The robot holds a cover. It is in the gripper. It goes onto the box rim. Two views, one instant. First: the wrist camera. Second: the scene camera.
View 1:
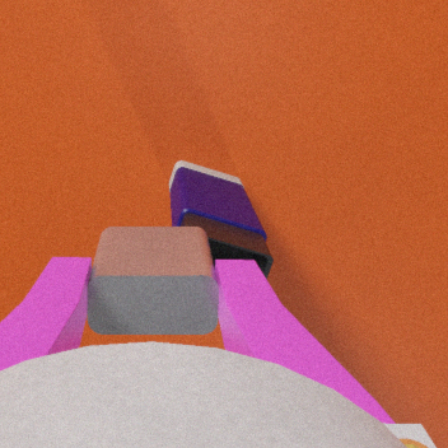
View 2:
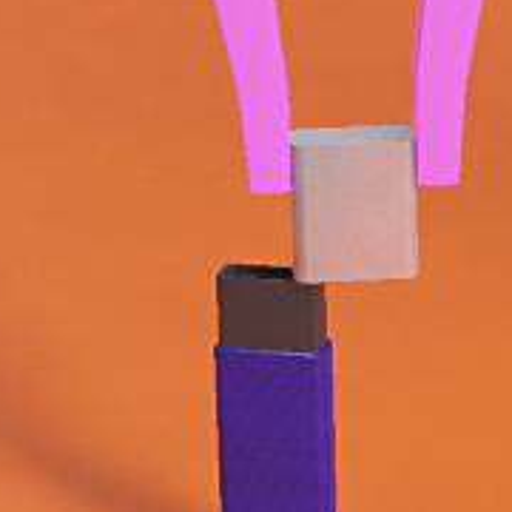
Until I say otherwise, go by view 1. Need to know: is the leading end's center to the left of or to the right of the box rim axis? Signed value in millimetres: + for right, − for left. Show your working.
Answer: Leading end at (154, 250), box rim at (225, 260)
Gap along the axis ≈ 0.2 mm
Pushed straight on, it lands at (154, 250)
Its miss has a component of 70.1 px left
Scale that way ≈ 3.68 px/mm
Offset = 70.1 / 3.68 = 19.0 mm
=> -19.0

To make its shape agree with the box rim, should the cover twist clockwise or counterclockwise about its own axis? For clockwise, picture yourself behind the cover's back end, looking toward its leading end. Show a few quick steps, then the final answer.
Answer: Across its leading end, its midline runs from (100, 250) to (207, 250)
Matched to the box rim, that would run from (102, 235) to (204, 265)
So it's rolled about 17° counterclockwise
=> clockwise

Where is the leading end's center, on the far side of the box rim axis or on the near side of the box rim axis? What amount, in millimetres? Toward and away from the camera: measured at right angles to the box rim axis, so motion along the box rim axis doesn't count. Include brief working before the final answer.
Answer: View 1: leading end at (154, 250), box rim at (225, 260)
View 2: leading end at (354, 271), box rim at (270, 272)
Let g be the gap along the axis, d the offset away from view 1's camera, and s the offset to the right in view 1
s ≈ -19.0 mm
In view 1 it looks -7.3 mm out along the axis: 0.38 g + 0.92 d + 0.13 s = -7.3
In view 2 it looks -0.5 mm out along the axis: 0.94 g + 0.33 d - 0.06 s = -0.5
Solving: g = 0.1 mm, d = -5.3 mm
=> near side, 5.3 mm
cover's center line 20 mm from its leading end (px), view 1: (153, 280)
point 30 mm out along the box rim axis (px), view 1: (239, 310)
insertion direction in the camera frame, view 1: [0.00, -0.19, 0.98]
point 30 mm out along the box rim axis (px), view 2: (266, 150)
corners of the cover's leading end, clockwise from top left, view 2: (290, 264), (413, 259), (419, 278), (294, 284)
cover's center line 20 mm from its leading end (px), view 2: (352, 190)
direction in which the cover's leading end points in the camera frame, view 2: [0.04, 0.97, 0.23]
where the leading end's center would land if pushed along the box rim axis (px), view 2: (354, 272)

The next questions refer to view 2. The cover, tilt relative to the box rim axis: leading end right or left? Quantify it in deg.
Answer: 0°

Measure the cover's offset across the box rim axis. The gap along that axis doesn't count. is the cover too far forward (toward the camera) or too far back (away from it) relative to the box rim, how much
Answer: too far forward, 1.6 mm

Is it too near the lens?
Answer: Yes
